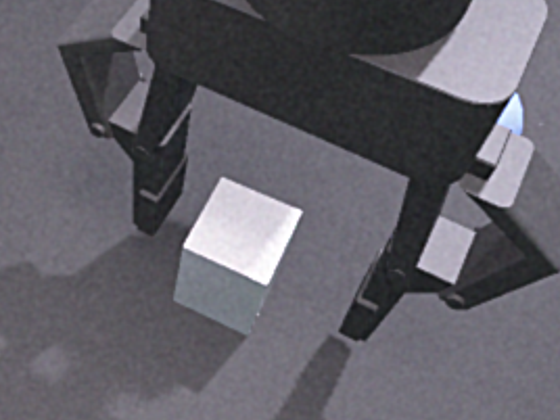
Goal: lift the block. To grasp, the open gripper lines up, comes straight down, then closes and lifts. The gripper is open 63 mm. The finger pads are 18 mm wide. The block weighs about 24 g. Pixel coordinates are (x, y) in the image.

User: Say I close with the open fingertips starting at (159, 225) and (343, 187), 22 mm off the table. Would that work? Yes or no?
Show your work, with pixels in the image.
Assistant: Way in: clear.
The fingers overlap it by 12 mm from their tips.
They meet a corner or a slope.
That's too steep for friction to hold.
Answer: No
